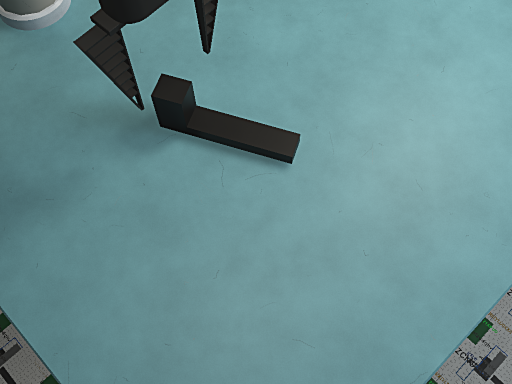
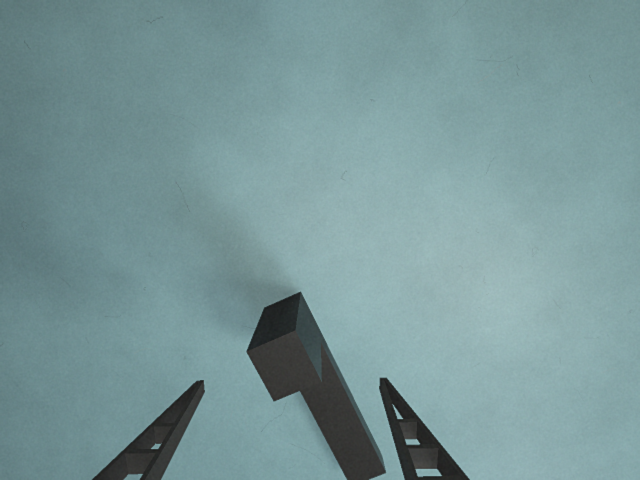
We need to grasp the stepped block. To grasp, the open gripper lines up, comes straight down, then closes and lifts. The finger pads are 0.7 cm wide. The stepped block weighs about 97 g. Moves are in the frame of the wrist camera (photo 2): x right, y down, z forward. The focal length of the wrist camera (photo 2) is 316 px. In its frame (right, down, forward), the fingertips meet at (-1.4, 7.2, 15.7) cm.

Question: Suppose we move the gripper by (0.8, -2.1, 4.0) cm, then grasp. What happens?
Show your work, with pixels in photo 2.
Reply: Open fingertips: (240, 322) and (380, 320)
Their height above the table: 2.8 cm
Way in: clear.
The fingers overlap it by 3.1 cm from their tips.
Width at the pads: 3.1 cm
Once gripped, the pads press on it about 10° from head-on.
Weight: about 97 g
Center of mass: (313, 376), 4.8 cm horizontally from the middle of where it's gripped
The pads can hold that.
Answer: It's held firmly, and lifts cleanly.
